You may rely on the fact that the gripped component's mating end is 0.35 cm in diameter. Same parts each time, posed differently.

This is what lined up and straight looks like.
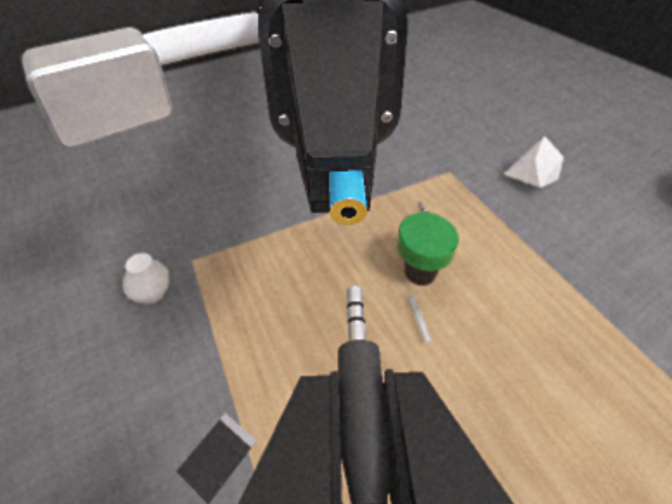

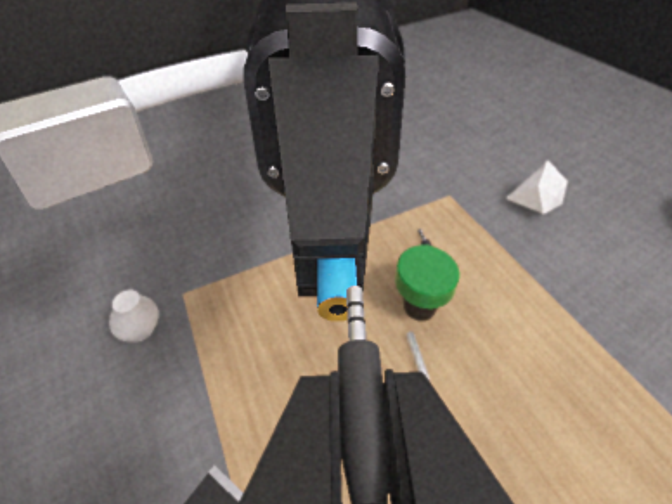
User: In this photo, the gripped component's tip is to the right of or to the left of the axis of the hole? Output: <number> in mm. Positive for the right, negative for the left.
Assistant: 3.8
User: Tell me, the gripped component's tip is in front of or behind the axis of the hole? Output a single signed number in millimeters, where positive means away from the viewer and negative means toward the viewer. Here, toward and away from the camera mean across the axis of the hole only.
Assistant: -9.3
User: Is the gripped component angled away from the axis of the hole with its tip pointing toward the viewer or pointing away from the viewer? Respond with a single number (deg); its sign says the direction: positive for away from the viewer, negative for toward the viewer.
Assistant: 0
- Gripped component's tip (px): [354, 289]
